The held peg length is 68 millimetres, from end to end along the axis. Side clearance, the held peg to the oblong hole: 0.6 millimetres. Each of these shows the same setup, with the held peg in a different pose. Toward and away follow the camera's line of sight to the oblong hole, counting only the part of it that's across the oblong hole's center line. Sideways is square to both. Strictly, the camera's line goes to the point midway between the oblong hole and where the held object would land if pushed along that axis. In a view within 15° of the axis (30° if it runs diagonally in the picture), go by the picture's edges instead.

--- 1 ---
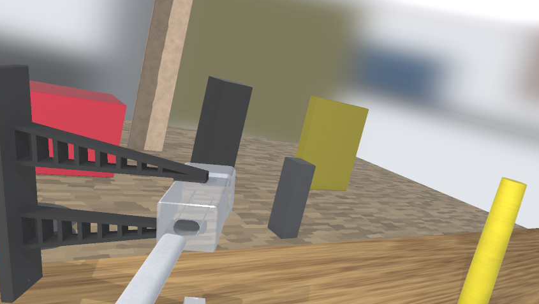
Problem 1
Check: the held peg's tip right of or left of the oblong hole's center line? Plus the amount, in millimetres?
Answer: left, 2 mm

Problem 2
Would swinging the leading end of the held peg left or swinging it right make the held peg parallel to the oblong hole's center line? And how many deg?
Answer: left, 1.3°
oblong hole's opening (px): (186, 227)
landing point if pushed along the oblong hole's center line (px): (181, 227)
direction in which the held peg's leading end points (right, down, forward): [-0.02, -0.19, 0.98]

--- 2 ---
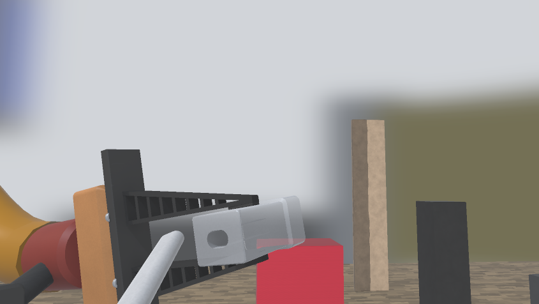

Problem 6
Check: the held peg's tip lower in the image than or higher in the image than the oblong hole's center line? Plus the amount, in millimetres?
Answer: higher, 4 mm

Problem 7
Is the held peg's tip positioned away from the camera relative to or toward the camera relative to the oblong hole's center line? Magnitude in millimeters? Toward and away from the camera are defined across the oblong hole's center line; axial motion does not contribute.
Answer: away, 7 mm

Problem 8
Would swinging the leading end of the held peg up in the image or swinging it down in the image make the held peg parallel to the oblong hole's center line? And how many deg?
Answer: down, 21.9°
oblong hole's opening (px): (217, 239)
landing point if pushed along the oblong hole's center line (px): (200, 232)
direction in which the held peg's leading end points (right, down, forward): [-0.03, -0.20, 0.98]

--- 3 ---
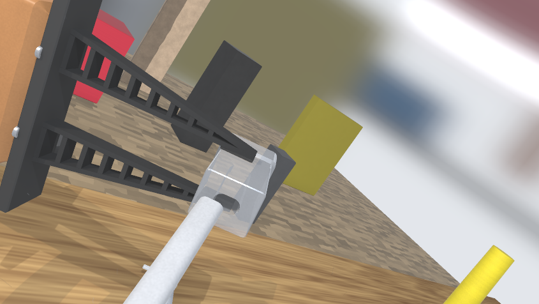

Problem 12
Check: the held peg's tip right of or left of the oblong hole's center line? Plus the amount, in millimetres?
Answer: left, 5 mm

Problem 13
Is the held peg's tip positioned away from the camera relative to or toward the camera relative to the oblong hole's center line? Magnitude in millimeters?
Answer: toward, 1 mm

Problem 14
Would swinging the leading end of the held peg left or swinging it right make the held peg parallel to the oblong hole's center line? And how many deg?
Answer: left, 5.3°
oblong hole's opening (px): (226, 204)
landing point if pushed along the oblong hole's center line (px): (215, 197)
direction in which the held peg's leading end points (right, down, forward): [0.24, -0.47, 0.85]

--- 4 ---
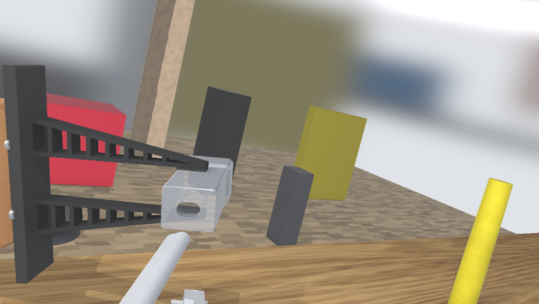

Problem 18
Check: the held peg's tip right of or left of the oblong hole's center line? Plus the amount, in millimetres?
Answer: right, 2 mm

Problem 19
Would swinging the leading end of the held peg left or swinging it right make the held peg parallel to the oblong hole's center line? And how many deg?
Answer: left, 1.7°
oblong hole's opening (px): (188, 209)
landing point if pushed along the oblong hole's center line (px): (194, 210)
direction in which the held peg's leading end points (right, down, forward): [0.01, -0.20, 0.98]

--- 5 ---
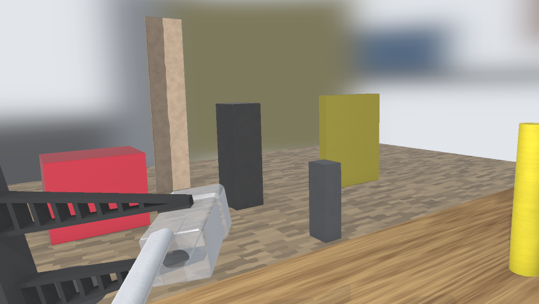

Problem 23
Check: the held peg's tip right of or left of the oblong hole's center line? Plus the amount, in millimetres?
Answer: left, 8 mm

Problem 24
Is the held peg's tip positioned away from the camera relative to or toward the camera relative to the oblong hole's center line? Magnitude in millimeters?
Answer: toward, 5 mm

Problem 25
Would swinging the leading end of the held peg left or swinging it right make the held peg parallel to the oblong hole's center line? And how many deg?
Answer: right, 3.6°
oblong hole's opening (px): (175, 259)
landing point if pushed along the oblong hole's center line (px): (161, 236)
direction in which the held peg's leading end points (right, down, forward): [-0.09, -0.22, 0.97]

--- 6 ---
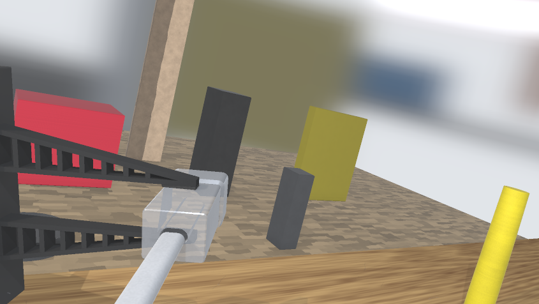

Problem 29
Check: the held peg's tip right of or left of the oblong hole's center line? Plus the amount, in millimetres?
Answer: 0 mm

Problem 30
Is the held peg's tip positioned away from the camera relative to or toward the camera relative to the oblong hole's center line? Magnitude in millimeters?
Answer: 0 mm

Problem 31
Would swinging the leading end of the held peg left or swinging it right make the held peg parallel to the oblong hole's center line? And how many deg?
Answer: 0.0°
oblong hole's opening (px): (173, 236)
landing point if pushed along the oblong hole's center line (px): (173, 236)
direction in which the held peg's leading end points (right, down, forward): [-0.03, -0.20, 0.98]

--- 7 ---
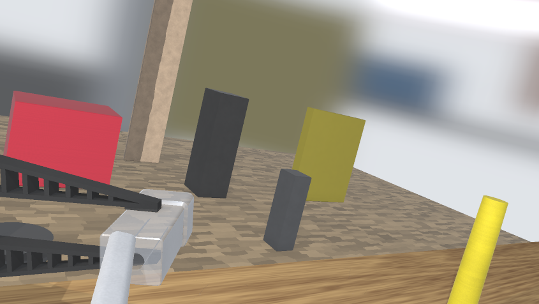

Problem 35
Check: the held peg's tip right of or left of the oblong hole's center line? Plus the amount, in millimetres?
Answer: left, 7 mm

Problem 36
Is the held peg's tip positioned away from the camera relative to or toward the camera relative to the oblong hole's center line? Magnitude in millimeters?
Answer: toward, 10 mm

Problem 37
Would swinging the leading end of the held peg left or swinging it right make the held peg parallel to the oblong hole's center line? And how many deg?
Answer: right, 13.2°
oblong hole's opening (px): (130, 261)
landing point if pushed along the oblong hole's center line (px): (130, 230)
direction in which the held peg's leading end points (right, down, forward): [-0.30, -0.21, 0.93]

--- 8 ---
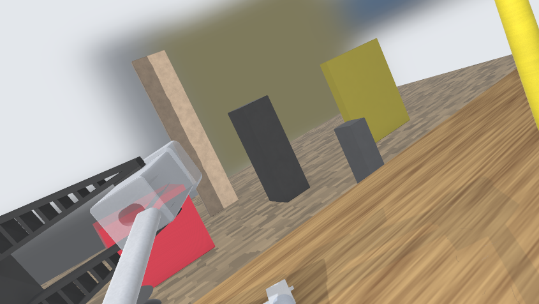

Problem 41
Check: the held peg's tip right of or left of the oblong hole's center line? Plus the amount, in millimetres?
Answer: right, 6 mm

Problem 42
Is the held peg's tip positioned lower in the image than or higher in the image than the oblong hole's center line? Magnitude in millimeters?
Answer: 0 mm

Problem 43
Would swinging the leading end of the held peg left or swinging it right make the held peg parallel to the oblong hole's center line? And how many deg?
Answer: right, 5.9°
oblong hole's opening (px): (132, 214)
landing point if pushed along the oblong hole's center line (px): (149, 215)
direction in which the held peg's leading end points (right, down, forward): [-0.14, -0.38, 0.92]
